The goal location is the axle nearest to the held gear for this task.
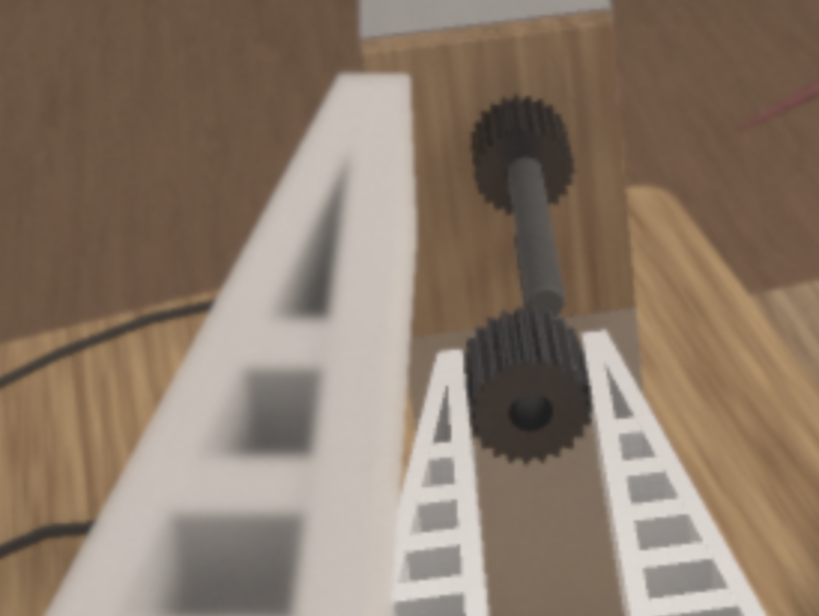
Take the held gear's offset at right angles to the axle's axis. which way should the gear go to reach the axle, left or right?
right
